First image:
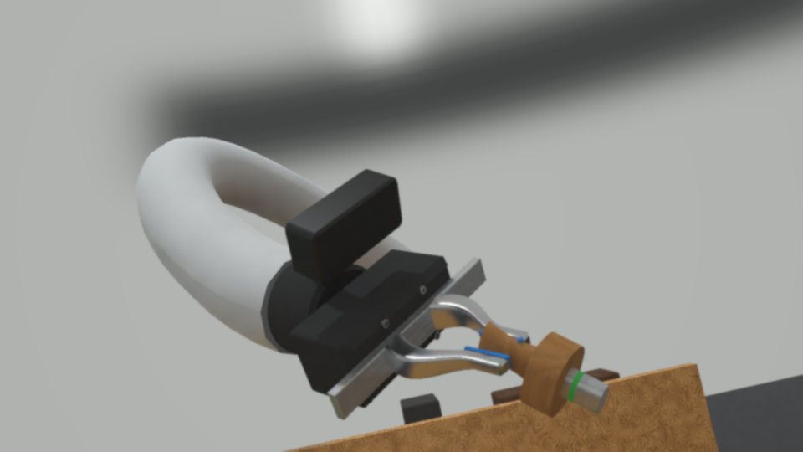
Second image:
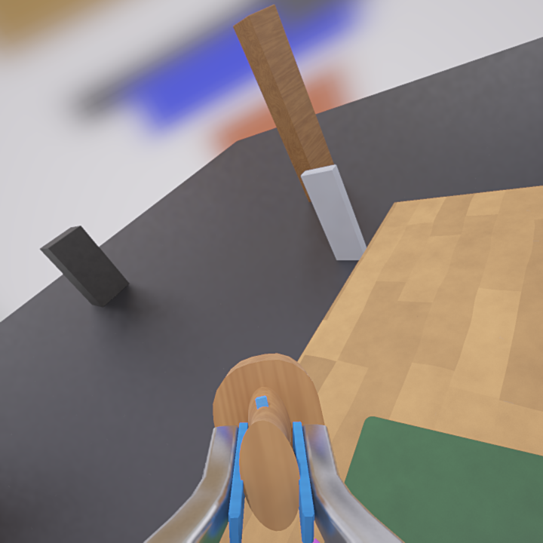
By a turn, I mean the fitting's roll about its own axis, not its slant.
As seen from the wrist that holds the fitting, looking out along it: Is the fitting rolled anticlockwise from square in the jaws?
Yes

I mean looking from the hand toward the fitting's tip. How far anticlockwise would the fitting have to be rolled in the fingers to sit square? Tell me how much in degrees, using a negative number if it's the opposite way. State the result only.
-11.4

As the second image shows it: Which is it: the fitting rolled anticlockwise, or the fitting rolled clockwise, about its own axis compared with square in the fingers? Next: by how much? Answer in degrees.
Anticlockwise, 11.4°
